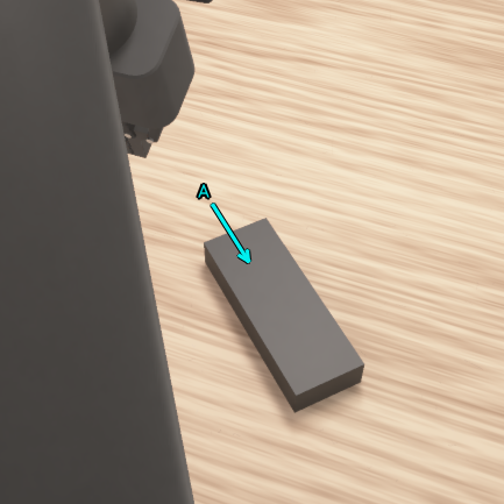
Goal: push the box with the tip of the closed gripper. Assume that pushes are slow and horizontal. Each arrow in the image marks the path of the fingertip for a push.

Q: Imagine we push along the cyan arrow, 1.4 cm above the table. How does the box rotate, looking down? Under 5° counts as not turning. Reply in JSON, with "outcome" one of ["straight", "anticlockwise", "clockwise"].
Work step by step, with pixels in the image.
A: The push goes from [212, 205] to [248, 261].
In the image, it goes mostly down.
The center of mass is at [279, 309].
The push's line passes through the center of mass.
Pushing down, through the center of mass, slides it with almost no turn.
Answer: {"outcome": "straight"}
